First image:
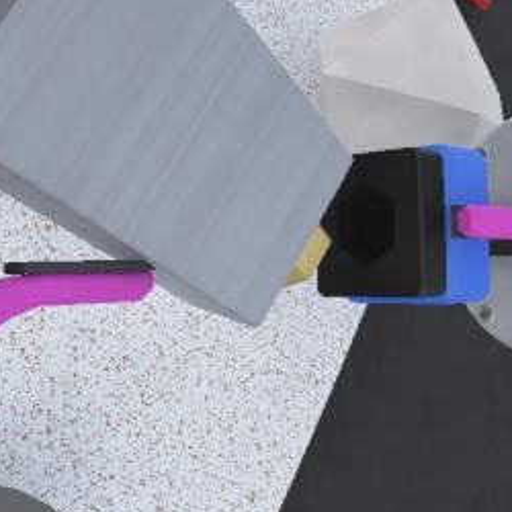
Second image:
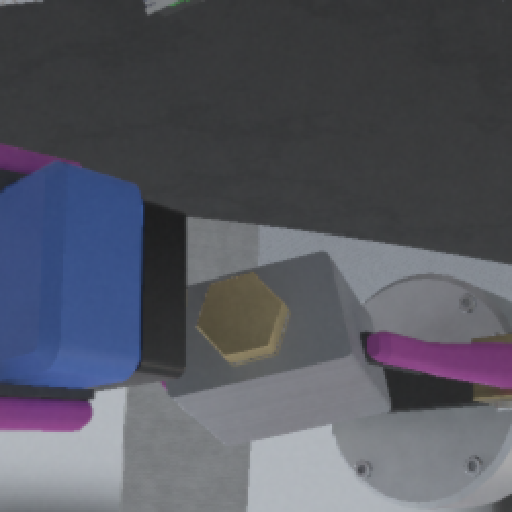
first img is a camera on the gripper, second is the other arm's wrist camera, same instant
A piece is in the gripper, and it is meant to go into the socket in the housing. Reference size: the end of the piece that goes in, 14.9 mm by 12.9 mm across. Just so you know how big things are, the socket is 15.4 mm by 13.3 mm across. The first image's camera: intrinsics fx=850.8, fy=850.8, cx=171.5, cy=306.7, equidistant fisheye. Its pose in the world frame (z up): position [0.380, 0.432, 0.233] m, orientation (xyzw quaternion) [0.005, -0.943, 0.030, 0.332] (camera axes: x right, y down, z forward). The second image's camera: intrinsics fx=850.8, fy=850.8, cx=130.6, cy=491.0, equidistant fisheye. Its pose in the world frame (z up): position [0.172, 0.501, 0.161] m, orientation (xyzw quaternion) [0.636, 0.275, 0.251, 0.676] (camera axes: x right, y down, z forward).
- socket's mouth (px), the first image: (365, 224)
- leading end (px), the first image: (295, 255)
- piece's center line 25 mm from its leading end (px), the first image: (199, 169)
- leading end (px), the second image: (238, 314)
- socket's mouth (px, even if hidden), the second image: (128, 307)
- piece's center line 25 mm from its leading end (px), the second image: (266, 345)
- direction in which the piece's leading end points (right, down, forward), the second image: [-0.33, -0.03, -0.94]
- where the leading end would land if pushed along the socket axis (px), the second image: (152, 293)
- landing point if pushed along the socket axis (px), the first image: (361, 254)

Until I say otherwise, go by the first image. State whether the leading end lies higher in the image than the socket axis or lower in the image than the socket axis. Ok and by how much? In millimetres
6 mm lower

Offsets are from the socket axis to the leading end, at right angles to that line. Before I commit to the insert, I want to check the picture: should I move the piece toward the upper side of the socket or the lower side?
Move it toward the upper side in the picture.

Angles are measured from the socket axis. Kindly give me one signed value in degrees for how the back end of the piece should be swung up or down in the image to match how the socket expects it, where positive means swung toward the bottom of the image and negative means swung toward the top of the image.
+31°

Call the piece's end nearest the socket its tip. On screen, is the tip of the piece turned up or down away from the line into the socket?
down

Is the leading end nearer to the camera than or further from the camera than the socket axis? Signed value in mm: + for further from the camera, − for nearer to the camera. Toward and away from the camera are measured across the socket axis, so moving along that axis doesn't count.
+1

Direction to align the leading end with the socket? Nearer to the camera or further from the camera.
nearer

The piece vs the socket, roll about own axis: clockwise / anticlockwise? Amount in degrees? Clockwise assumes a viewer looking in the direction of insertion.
12 degrees clockwise

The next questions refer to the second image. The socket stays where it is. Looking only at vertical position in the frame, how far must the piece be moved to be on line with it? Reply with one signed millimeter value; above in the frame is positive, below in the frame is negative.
-3 mm
